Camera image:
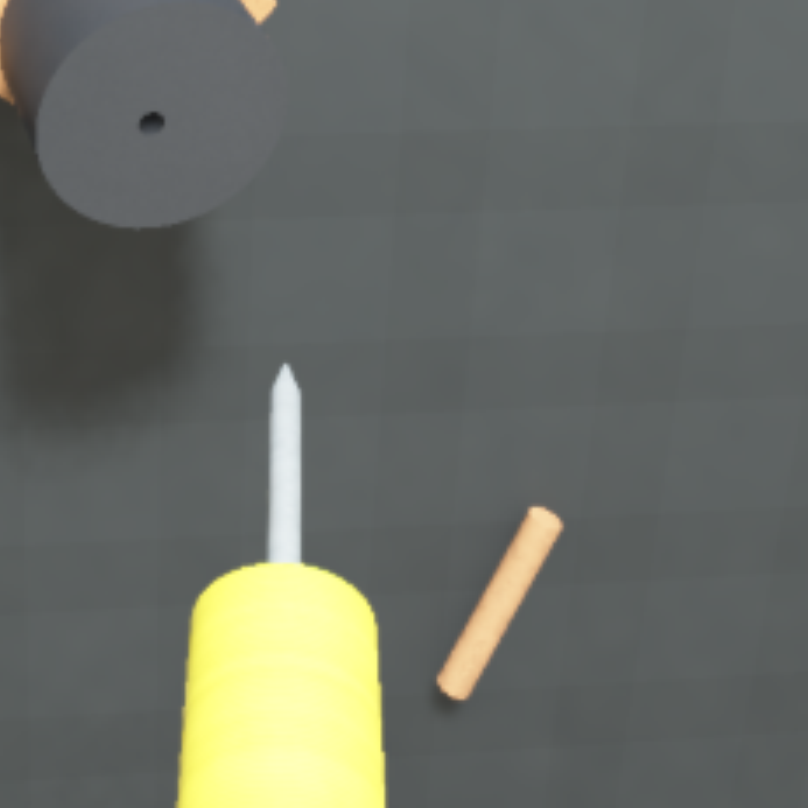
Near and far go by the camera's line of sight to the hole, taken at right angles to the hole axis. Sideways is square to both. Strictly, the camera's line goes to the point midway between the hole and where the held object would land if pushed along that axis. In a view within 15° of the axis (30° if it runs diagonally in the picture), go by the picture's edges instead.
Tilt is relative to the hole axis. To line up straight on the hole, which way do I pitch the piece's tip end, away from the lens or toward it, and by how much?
Toward the lens, 10°
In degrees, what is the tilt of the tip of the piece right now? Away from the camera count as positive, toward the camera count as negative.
+10°
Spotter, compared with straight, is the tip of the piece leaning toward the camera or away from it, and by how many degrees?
Away from the camera, 10°
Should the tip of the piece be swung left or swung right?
It should be swung left.
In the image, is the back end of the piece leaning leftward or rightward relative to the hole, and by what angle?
Leftward, 19°
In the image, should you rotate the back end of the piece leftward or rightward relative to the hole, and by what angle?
Rightward, 19°
